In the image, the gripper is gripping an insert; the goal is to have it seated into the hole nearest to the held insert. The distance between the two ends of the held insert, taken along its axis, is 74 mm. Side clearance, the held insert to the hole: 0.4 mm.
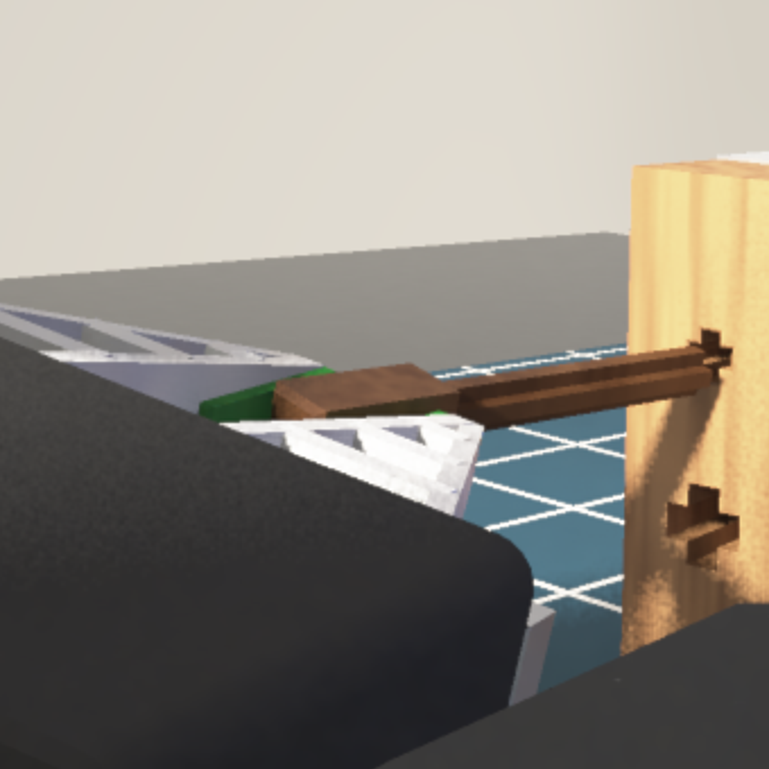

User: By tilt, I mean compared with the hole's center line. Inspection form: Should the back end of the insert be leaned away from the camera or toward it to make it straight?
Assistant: The back end should be leaned 10° toward the camera.
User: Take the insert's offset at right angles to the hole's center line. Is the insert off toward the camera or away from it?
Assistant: away
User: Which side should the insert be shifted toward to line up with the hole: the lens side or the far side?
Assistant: the lens side
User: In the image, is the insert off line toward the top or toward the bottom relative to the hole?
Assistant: Toward the bottom
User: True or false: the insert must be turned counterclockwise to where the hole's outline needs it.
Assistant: True
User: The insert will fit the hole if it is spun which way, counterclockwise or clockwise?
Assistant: counterclockwise
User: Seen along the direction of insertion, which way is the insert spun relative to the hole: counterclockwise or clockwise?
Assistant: It's spun clockwise.
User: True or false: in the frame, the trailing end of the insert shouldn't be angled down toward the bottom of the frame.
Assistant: False
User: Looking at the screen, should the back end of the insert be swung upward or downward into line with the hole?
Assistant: downward
